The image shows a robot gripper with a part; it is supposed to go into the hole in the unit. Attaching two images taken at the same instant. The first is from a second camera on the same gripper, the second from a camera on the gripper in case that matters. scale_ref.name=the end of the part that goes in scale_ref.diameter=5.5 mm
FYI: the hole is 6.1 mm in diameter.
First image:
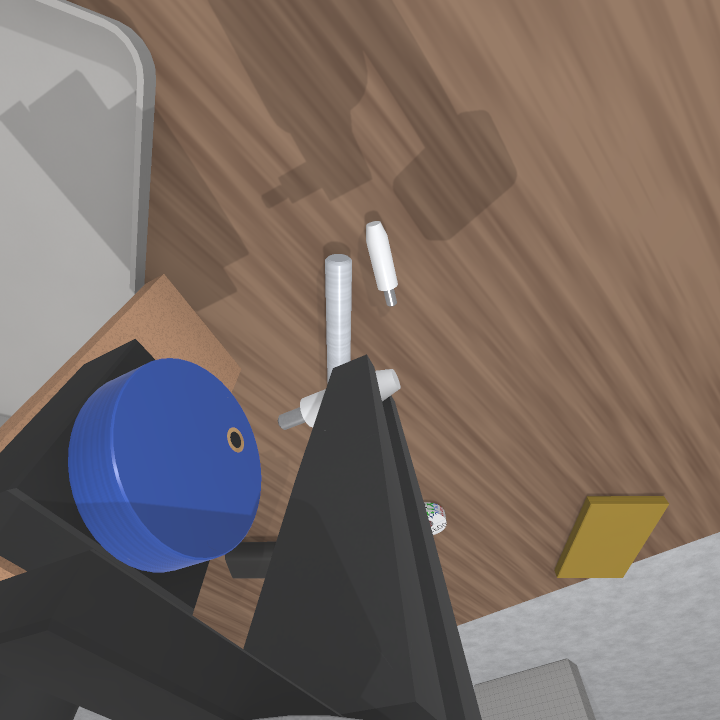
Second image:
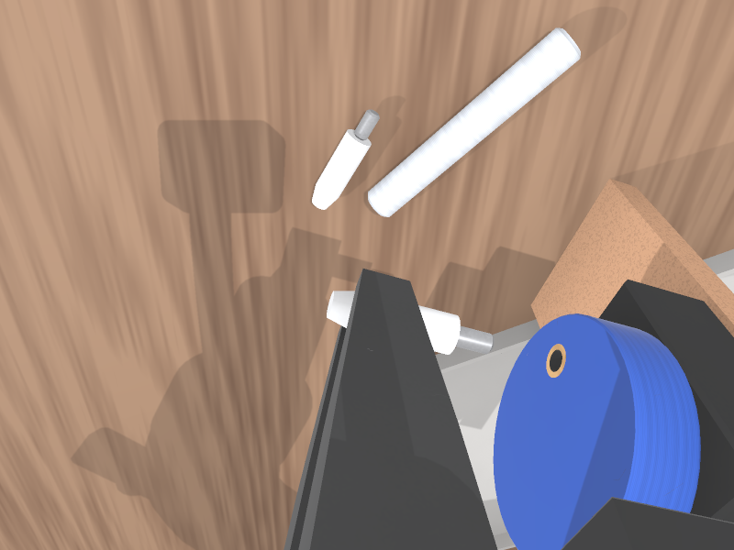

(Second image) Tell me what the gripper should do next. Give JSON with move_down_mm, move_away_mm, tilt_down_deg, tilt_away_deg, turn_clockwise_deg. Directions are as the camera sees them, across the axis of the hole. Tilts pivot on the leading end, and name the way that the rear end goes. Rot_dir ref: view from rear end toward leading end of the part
{"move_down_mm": 0.0, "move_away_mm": 0.2, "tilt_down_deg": 0, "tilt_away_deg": 0, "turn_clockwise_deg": 0}
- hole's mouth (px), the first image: (235, 439)
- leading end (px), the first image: (280, 423)
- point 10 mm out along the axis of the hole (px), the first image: (258, 430)
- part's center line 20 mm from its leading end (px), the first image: (331, 403)
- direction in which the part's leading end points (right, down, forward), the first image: [-0.89, 0.36, 0.27]
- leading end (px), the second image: (490, 344)
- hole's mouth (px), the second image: (555, 360)
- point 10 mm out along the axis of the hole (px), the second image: (522, 352)
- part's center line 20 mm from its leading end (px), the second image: (419, 326)
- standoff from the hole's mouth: 19.2 mm
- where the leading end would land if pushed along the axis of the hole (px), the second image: (556, 360)
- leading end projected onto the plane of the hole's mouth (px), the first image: (235, 440)
